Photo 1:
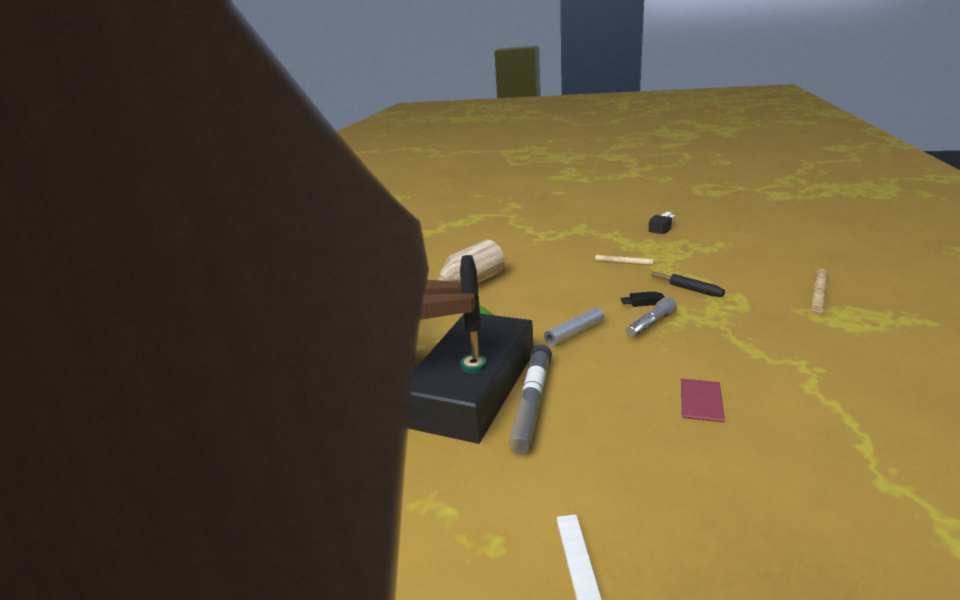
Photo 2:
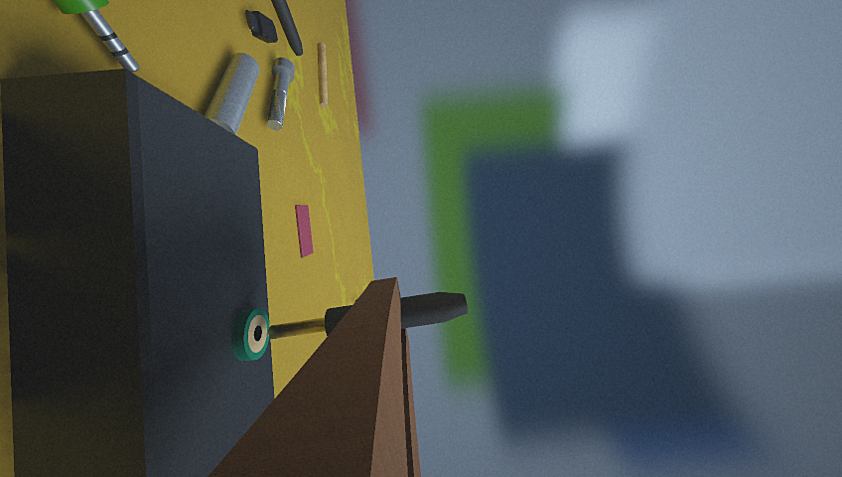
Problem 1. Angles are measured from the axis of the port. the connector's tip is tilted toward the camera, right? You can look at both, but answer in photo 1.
yes

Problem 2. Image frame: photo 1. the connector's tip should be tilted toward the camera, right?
no

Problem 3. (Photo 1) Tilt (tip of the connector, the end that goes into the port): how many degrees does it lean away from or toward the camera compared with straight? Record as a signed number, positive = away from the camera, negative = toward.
-4°

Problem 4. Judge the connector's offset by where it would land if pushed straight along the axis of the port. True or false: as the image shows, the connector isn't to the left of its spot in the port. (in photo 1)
True

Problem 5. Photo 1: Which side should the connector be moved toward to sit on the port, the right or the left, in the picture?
left

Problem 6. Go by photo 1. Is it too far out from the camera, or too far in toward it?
Too far in toward the camera, 1.3 mm.
